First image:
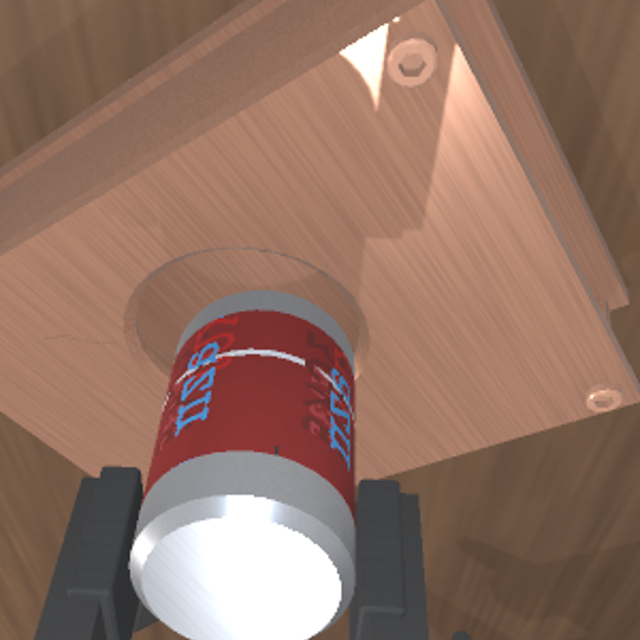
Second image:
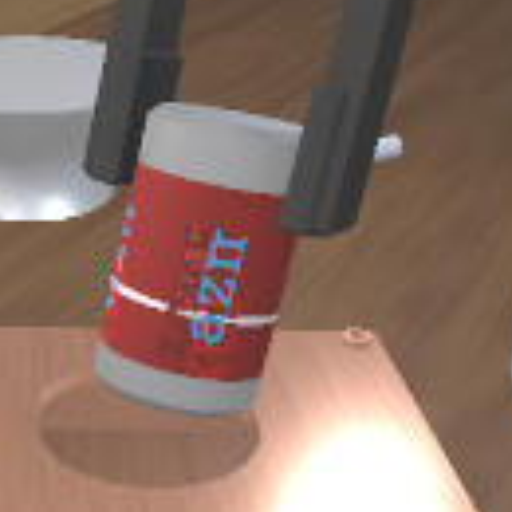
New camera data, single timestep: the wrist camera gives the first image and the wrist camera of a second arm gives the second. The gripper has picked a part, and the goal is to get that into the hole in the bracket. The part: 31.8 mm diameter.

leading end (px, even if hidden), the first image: (265, 364)
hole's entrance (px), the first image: (245, 342)
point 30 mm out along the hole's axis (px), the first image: (229, 478)
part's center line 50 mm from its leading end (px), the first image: (242, 567)
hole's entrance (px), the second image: (143, 420)
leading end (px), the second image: (172, 390)
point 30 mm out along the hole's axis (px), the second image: (155, 287)
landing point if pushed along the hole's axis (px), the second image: (168, 421)
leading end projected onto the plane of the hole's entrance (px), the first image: (268, 333)
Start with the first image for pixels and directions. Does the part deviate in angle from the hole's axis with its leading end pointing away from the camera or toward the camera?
away
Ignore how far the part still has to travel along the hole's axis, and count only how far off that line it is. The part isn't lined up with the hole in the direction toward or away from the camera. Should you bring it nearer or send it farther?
Farther
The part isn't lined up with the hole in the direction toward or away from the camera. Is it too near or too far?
Too near
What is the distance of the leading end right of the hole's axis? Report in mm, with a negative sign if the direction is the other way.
4.0
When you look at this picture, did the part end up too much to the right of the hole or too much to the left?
right
